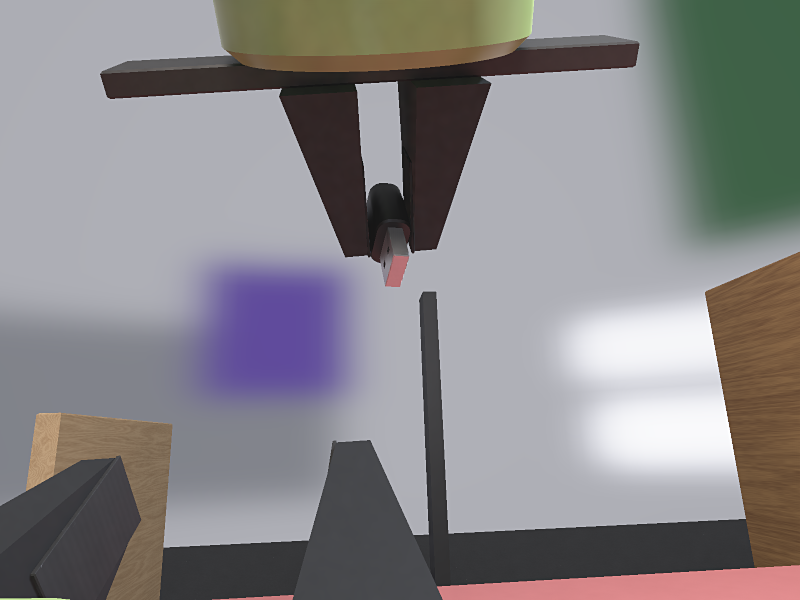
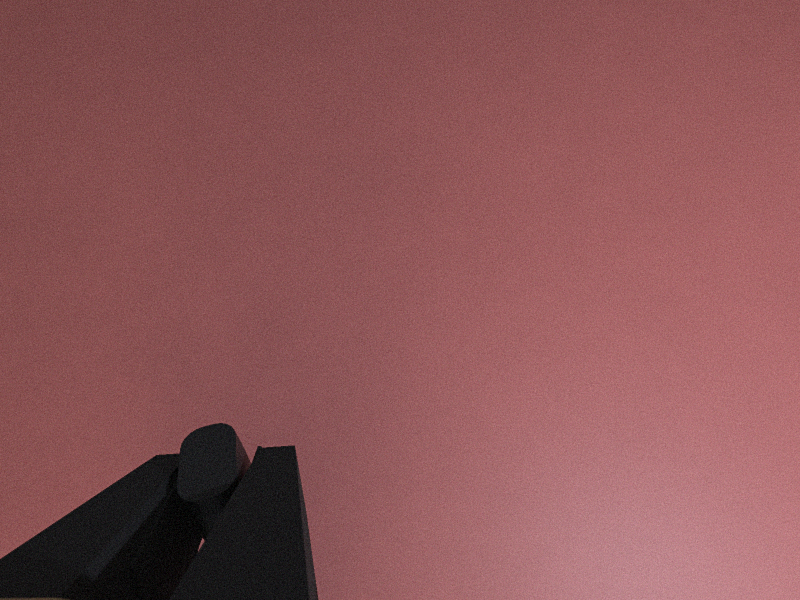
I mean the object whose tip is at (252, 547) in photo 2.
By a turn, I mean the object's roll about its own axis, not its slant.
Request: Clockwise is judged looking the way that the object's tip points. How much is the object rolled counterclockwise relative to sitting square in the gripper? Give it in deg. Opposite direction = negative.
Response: 13
